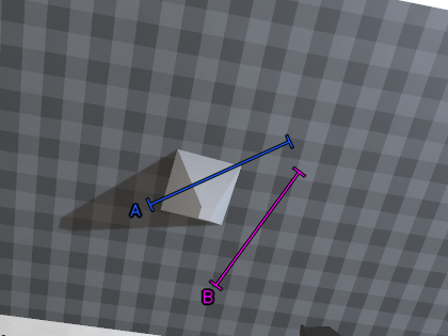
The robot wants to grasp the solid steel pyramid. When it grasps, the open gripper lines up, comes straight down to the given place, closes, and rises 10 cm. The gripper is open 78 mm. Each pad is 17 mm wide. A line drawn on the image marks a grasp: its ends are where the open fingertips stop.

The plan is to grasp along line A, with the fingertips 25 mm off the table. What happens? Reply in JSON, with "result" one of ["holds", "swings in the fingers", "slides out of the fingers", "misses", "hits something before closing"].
{"result": "slides out of the fingers"}
